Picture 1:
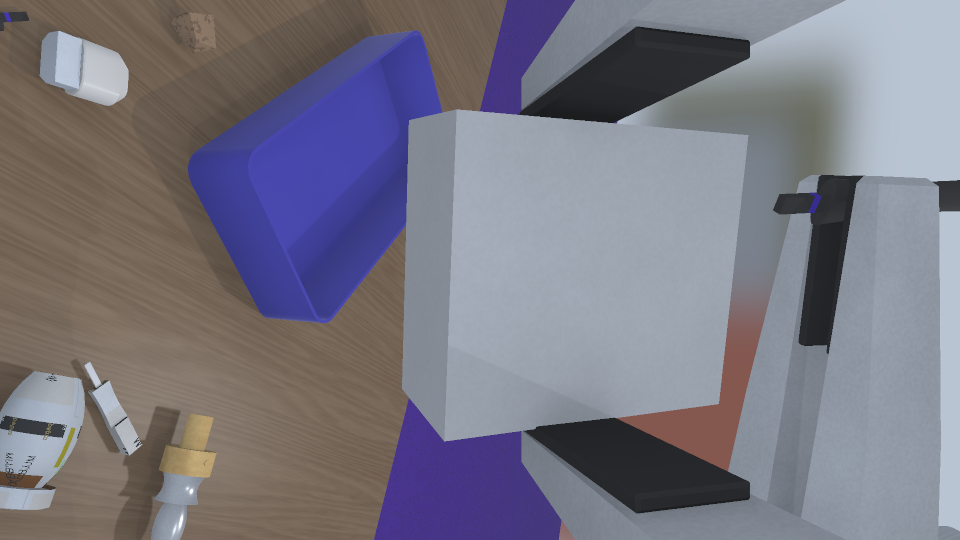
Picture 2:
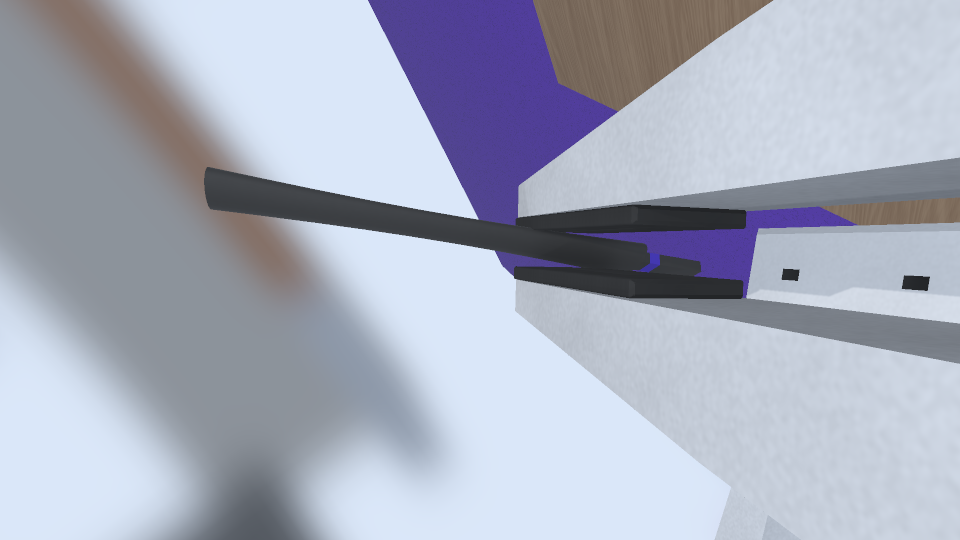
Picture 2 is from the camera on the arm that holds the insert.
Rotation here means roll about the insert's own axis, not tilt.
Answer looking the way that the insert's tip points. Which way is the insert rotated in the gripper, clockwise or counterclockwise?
Counterclockwise

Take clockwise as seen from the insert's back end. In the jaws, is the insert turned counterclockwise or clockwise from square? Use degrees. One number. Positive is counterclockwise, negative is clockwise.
22

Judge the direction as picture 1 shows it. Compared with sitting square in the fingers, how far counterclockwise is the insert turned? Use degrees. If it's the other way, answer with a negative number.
-22
